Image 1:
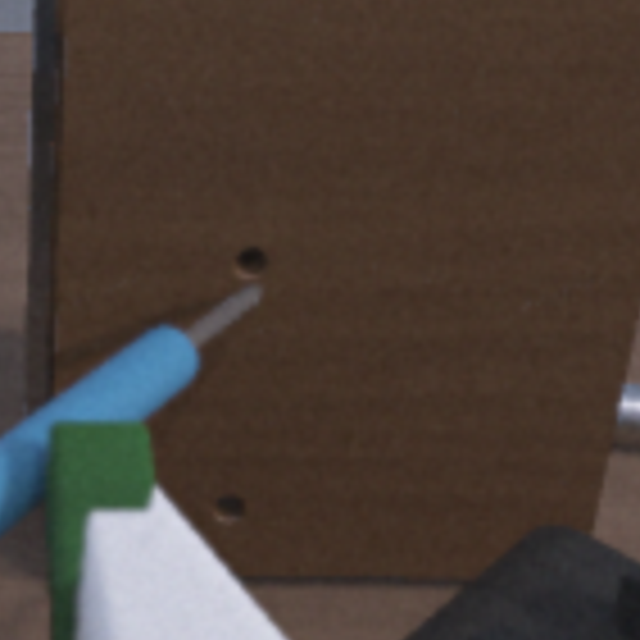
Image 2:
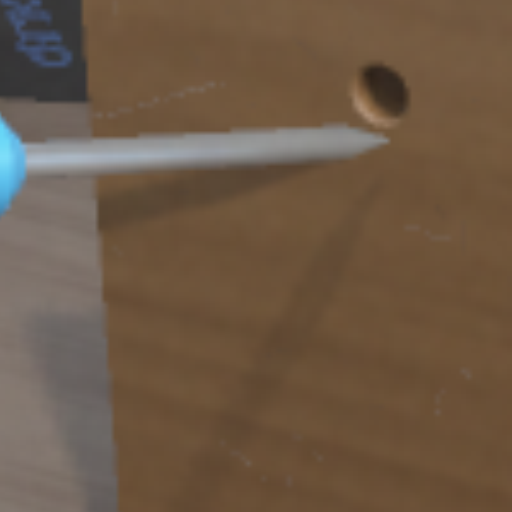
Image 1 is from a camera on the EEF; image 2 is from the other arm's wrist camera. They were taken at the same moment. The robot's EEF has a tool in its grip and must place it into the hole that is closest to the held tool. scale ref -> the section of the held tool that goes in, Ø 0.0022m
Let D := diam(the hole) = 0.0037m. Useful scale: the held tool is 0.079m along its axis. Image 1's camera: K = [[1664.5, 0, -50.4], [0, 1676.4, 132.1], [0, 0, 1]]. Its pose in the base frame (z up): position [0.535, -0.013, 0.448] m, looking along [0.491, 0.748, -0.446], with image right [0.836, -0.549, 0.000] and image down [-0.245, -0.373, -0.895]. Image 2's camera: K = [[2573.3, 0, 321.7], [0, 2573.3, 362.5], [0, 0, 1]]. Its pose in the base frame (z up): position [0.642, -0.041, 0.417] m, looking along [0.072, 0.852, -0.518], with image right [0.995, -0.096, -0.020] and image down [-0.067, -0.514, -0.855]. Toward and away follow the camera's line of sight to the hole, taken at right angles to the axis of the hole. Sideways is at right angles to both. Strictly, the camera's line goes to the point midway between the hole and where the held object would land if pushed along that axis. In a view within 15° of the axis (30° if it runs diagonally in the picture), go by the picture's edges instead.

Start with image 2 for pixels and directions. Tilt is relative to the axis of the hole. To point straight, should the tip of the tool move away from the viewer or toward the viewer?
away
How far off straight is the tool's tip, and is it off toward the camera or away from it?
12.2°, toward the camera
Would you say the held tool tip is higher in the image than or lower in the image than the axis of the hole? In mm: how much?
2.5 mm lower
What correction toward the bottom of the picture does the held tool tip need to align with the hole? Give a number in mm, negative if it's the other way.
-2.5
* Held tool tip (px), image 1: (260, 286)
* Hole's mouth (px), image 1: (251, 263)
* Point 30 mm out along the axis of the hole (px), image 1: (292, 414)
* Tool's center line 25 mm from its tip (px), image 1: (180, 348)
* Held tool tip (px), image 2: (386, 140)
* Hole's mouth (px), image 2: (380, 95)
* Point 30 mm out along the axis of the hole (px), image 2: (131, 300)
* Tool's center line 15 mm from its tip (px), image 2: (186, 152)
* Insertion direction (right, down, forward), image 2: [0.48, -0.46, 0.74]
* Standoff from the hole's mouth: 1.2 mm
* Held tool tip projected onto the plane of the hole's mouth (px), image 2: (395, 132)
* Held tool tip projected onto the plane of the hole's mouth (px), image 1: (259, 281)
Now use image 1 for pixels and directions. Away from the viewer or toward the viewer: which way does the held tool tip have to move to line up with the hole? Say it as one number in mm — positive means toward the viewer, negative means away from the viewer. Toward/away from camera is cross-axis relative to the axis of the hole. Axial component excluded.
2.7
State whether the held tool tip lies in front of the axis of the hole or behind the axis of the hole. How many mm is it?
2.7 mm behind
